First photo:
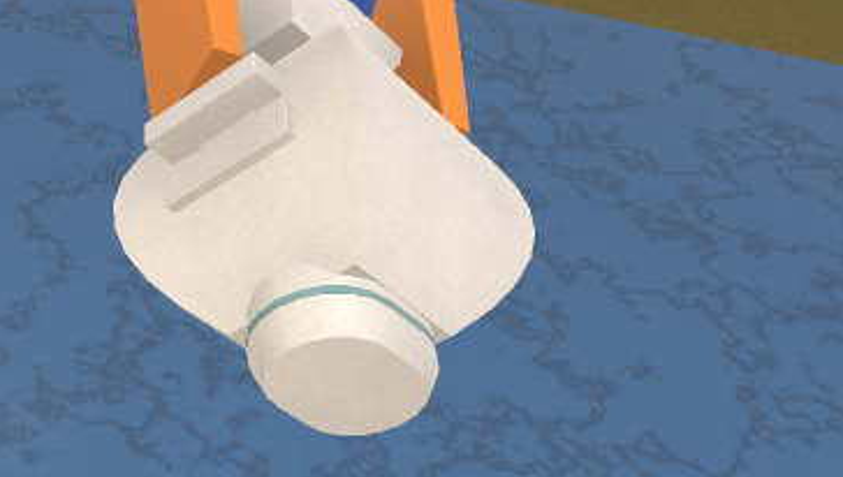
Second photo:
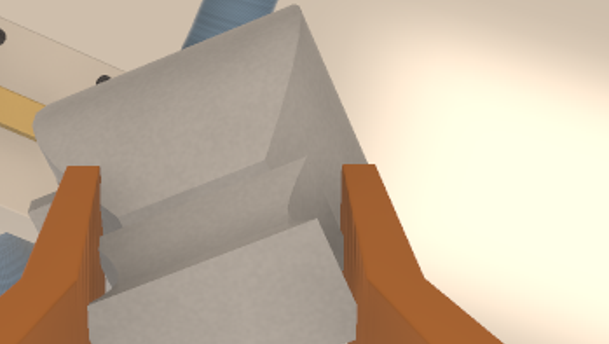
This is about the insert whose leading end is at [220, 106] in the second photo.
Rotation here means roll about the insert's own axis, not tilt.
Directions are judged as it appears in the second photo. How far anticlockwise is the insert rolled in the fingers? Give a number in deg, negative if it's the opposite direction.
23
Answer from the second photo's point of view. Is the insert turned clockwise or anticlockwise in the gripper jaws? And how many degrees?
anticlockwise, 23 deg
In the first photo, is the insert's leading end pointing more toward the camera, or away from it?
toward
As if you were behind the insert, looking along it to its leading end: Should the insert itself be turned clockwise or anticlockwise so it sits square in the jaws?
clockwise
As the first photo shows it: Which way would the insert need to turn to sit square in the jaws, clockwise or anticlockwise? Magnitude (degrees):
anticlockwise, 23 deg
